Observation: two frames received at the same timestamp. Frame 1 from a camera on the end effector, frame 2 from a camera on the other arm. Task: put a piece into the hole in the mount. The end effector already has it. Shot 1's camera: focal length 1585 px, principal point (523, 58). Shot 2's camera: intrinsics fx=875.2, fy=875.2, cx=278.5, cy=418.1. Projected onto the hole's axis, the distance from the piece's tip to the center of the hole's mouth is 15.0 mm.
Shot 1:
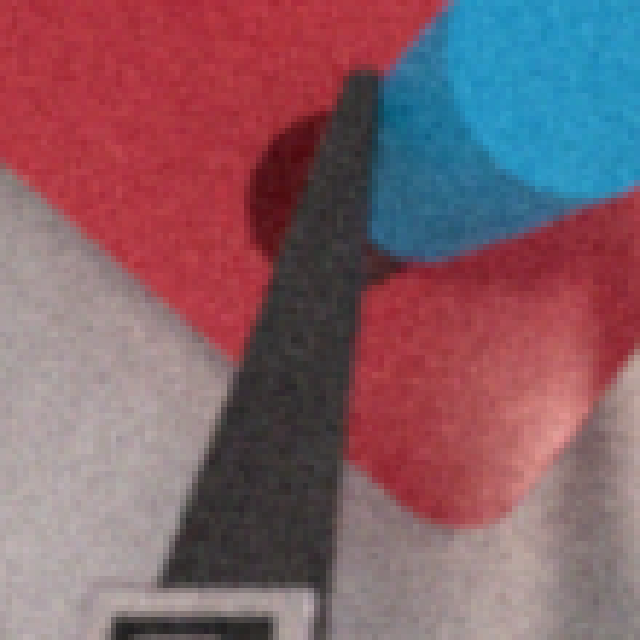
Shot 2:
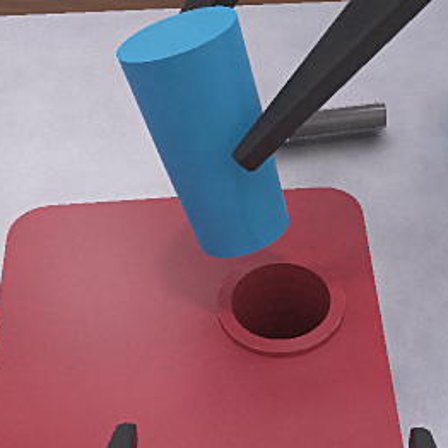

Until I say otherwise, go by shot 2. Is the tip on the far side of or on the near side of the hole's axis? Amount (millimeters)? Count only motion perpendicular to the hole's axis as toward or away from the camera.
8 mm to the far side
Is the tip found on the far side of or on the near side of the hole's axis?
Far side
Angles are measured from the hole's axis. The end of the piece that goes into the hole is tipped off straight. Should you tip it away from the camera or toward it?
away
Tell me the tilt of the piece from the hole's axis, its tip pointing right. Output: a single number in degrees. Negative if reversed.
13
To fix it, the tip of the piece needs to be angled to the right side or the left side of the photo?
It needs to be angled to the left side.
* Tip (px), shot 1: (424, 170)
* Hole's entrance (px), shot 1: (340, 200)
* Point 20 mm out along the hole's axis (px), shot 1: (322, 163)
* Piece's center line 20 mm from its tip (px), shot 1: (482, 129)
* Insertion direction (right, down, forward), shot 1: [-0.01, 0.29, 0.96]
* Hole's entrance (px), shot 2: (280, 300)
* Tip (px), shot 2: (244, 230)
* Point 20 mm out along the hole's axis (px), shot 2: (278, 240)
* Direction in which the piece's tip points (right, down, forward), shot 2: [0.27, 0.72, 0.64]
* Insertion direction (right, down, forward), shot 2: [0.02, 0.54, 0.84]
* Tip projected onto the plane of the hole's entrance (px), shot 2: (247, 275)
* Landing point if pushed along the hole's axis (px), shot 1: (430, 197)
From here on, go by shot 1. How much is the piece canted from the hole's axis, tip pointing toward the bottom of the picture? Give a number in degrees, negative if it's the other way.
0
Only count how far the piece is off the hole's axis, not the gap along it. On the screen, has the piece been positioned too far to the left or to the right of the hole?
It has been positioned too far to the right.
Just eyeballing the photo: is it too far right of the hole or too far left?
It's too far right.
